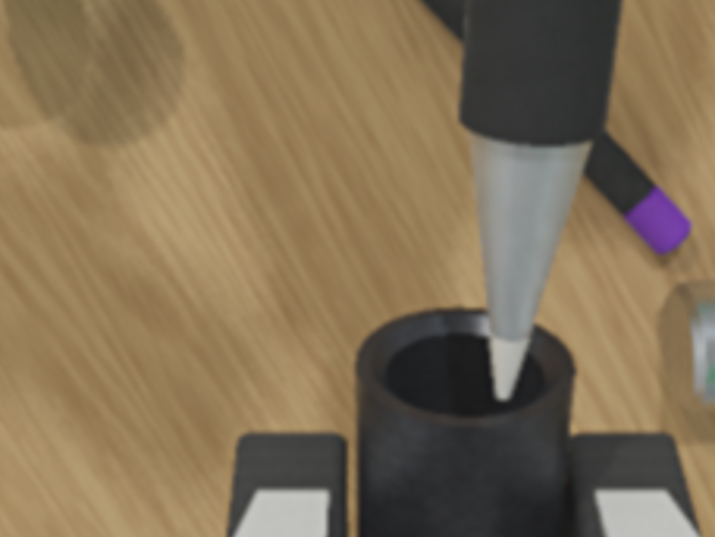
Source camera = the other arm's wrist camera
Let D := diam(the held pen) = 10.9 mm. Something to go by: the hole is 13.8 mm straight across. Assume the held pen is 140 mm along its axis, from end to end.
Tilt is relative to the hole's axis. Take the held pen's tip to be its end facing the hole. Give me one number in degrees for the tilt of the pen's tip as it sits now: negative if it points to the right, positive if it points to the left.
+2°
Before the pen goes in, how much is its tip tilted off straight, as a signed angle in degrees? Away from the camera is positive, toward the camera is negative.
-4°
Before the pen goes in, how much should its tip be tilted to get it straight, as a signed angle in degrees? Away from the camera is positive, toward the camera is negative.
+4°
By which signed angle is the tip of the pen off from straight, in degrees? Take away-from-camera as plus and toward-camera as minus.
-4°
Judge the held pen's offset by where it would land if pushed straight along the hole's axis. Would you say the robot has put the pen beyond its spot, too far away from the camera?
No
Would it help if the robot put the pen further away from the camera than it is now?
Yes
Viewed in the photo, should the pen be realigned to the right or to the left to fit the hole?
Left
